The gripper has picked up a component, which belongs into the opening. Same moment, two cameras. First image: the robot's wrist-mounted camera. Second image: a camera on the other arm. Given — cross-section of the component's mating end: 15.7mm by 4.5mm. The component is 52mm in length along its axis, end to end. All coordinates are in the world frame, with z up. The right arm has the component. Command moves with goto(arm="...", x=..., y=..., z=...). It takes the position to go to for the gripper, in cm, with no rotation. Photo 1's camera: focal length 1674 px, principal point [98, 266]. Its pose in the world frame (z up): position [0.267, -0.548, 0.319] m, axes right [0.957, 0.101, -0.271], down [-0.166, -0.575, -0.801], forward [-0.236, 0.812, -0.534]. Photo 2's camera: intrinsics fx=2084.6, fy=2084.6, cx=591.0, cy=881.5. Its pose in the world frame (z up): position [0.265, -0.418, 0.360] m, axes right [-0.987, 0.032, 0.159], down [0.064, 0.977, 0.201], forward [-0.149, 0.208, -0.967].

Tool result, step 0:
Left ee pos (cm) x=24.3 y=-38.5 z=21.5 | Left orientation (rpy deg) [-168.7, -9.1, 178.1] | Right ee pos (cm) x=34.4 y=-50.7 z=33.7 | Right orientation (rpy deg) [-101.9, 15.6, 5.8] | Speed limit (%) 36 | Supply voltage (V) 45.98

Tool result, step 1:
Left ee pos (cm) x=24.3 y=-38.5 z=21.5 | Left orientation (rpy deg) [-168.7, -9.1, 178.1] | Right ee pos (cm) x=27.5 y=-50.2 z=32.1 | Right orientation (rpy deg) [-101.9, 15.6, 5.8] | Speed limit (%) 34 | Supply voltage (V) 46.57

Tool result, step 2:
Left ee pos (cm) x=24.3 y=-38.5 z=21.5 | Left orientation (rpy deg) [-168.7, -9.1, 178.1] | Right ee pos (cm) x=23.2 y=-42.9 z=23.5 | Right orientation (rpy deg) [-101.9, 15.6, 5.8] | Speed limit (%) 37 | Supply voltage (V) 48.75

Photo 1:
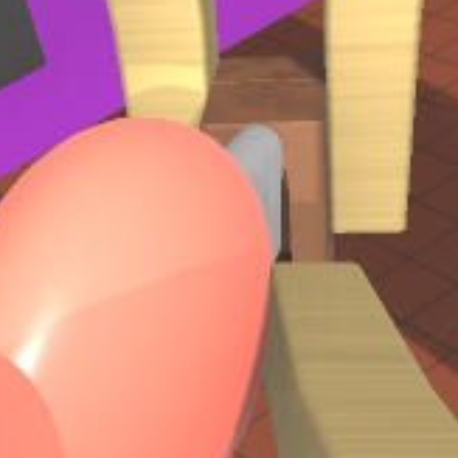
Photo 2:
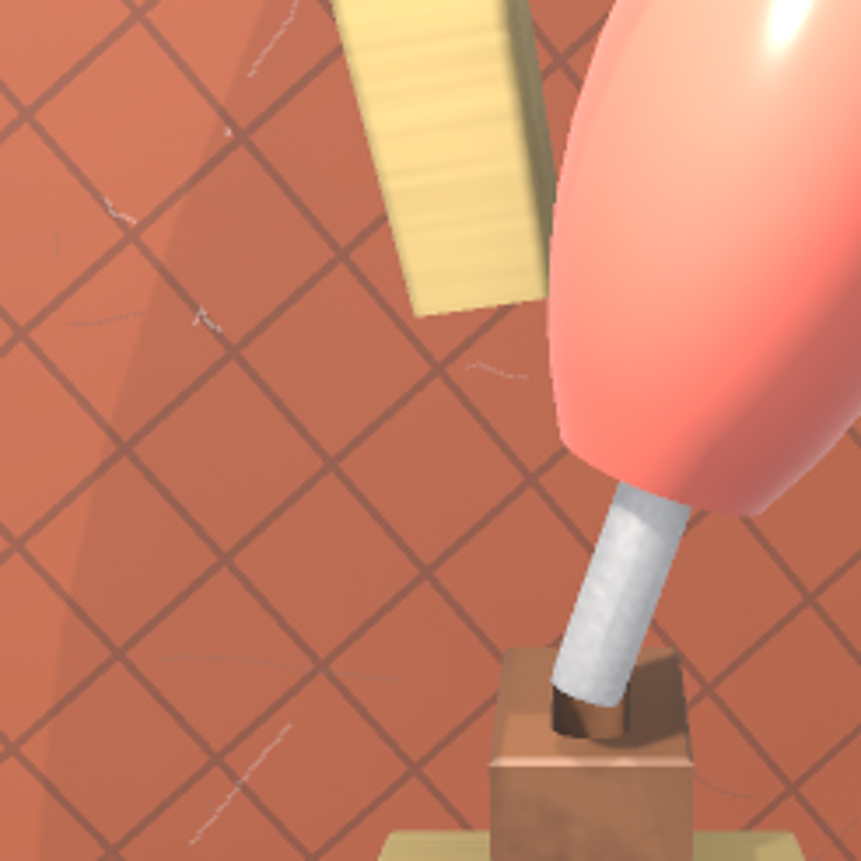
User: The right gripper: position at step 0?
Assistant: x=34.4 y=-50.7 z=33.7
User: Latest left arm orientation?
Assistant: [-168.7, -9.1, 178.1]
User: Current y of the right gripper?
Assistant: -42.9
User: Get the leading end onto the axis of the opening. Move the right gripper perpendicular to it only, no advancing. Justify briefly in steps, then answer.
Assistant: Now at x=23.2 y=-42.9 z=23.5
Move by x=-0.1 y=-0.1 z=-0.5
x: 23.2 - 0.1 = 23.1
y: -42.9 - 0.1 = -43.0
z: 23.5 - 0.5 = 23.0
=> goto(arm="right", x=23.1, y=-43.0, z=23.0)
